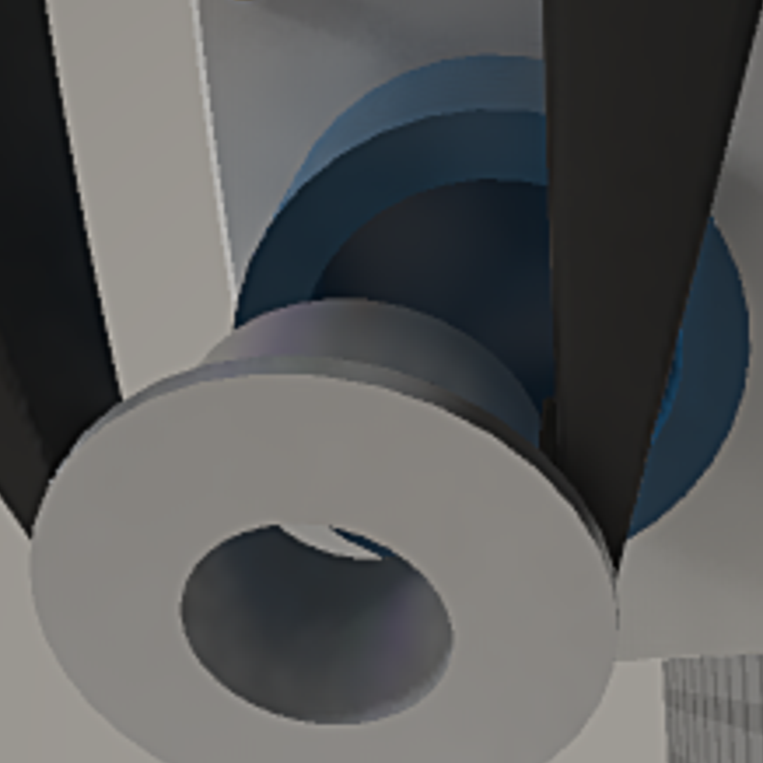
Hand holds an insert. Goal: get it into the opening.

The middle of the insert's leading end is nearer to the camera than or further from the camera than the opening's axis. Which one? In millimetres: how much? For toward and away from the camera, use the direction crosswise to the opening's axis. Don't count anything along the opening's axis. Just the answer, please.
6 mm further

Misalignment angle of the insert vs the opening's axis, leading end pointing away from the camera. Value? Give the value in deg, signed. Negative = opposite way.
-8

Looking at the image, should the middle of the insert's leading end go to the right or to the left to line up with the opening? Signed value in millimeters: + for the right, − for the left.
9

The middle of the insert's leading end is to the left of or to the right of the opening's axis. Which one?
Left

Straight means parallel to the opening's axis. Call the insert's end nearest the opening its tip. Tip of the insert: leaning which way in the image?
Right

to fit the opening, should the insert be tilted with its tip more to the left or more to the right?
left

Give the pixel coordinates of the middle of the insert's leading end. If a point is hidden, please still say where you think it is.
x=358, y=467

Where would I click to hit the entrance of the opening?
x=491, y=362

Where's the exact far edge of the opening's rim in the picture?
x=471, y=524

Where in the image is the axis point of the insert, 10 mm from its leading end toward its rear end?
x=335, y=552

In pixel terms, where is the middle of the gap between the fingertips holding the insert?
x=354, y=614

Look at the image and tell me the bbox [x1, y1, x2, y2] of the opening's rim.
[299, 179, 681, 524]

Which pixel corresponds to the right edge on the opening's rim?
x=679, y=382

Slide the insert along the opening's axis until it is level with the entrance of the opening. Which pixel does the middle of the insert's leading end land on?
x=366, y=422
